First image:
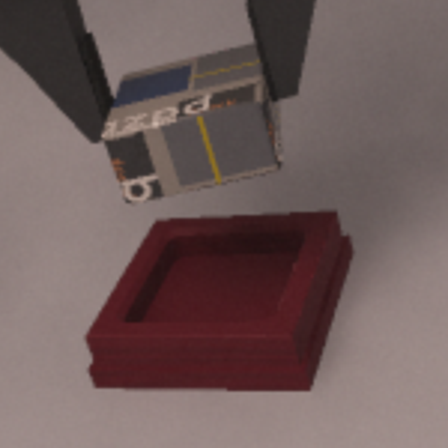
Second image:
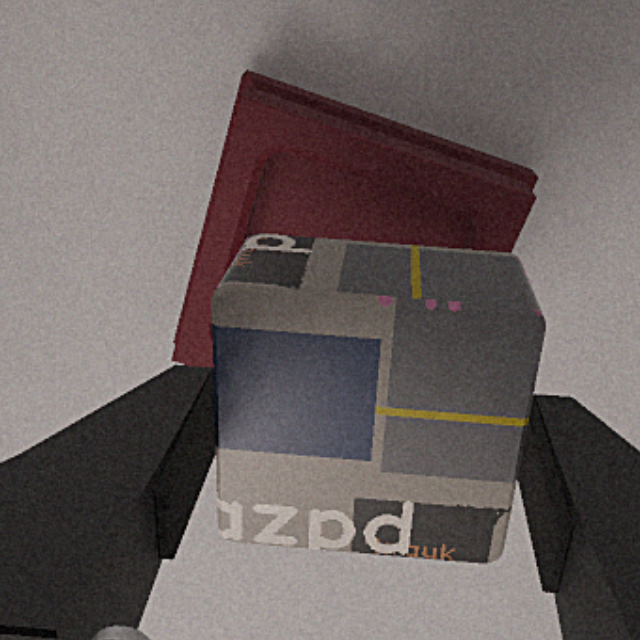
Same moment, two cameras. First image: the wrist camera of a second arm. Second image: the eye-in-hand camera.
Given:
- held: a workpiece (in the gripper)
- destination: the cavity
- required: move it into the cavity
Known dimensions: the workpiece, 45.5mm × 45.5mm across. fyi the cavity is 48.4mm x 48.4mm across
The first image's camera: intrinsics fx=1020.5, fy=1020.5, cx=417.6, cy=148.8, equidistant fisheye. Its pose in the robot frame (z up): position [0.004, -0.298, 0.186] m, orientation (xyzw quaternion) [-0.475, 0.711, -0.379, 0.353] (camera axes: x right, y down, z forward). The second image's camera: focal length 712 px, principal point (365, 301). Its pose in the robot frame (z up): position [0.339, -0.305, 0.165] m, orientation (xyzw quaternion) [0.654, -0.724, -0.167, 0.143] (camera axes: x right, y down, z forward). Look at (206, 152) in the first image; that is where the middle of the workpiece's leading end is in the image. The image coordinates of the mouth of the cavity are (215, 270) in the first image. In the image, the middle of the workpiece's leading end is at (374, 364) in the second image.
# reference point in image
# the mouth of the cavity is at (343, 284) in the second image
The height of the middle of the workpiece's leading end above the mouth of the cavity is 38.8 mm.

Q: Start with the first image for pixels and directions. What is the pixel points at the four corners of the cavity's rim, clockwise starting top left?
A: (169, 231), (306, 224), (270, 317), (118, 319)
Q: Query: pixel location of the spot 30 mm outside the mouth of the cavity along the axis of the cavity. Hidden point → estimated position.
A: (191, 187)
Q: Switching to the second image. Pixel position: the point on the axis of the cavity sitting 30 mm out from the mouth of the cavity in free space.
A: (337, 349)
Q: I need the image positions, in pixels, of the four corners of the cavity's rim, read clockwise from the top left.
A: (268, 148), (484, 221), (406, 400), (213, 342)
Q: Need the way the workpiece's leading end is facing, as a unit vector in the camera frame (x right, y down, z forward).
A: [0.05, -0.42, 0.91]
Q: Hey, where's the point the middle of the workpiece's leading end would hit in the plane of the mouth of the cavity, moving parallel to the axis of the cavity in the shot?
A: (374, 275)
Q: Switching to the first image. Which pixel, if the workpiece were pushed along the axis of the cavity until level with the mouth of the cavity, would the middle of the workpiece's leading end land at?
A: (236, 262)
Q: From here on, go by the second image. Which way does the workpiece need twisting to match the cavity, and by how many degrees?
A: Clockwise, 15.2°
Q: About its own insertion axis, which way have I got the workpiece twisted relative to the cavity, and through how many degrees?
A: Counterclockwise, through 15.2 degrees.
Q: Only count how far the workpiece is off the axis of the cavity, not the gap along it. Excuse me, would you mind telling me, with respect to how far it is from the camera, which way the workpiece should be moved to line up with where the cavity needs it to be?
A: Farther from the camera
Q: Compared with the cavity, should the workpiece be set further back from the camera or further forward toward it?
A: Further back
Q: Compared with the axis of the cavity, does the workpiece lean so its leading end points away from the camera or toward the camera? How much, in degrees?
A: Away, 0.7°
